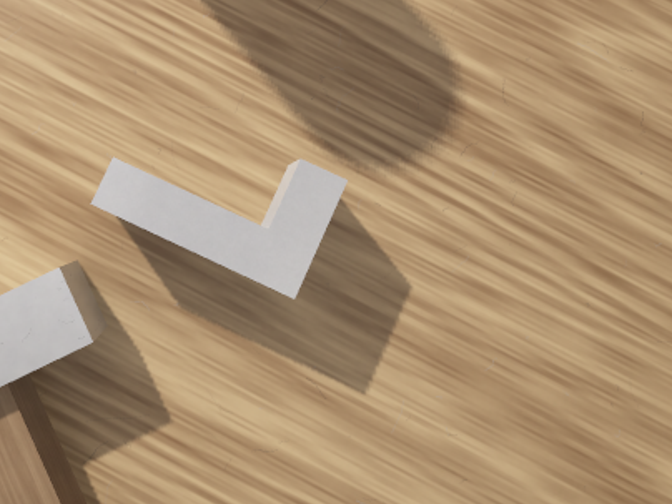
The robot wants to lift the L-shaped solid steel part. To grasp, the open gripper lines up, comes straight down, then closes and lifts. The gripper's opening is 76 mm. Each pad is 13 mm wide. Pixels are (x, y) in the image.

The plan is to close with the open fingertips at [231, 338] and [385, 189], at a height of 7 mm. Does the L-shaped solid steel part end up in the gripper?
No.
